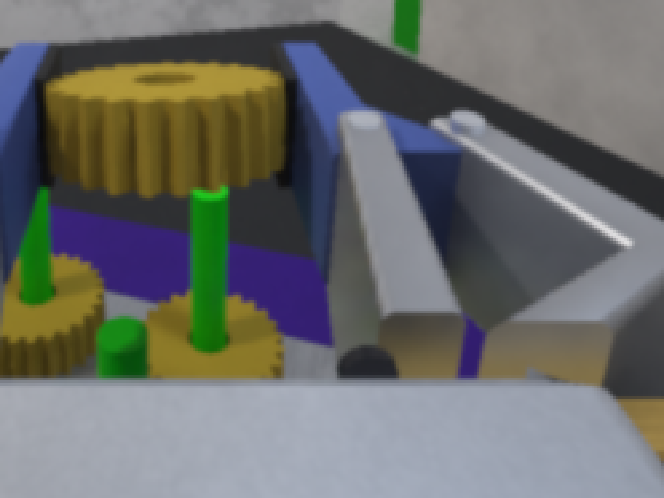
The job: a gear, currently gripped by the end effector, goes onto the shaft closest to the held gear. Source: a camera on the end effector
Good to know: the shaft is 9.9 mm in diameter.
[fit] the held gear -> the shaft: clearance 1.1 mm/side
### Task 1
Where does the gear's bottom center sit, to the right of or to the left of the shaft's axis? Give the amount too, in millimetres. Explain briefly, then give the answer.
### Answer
Bottom at (167, 156), shaft at (122, 334)
Gap along the axis ≈ 36.2 mm
Pushed straight on, it lands at (168, 328)
Its miss has a component of 46.3 px right
Scale that way ≈ 5.14 px/mm
Offset = 46.3 / 5.14 = 9.0 mm
Answer: right, 9.0 mm
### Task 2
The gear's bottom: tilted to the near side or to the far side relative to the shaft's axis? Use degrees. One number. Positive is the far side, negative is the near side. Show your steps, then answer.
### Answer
If it were straight, the gear would be seen about 64° from end-on
It's seen about 74° from end-on
Its rear end leans 74 - 64 = 10° to the far side, so its bottom points to the near side
Answer: -10
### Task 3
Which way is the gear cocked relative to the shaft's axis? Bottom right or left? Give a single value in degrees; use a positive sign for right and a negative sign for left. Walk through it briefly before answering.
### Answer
Bottom at (167, 156)
10 mm back along its center line: (165, 102)
If it were straight, that would be at (166, 105)
The difference has a component of 0.6 px left
At about 5.45 px/mm, that's 0.6 / 5.45 = 0.1 mm
Its rear end leans asin(0.1 / 10) = 1° that way, so its bottom points right
Answer: 1
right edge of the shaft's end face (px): (148, 333)
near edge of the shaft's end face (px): (122, 353)
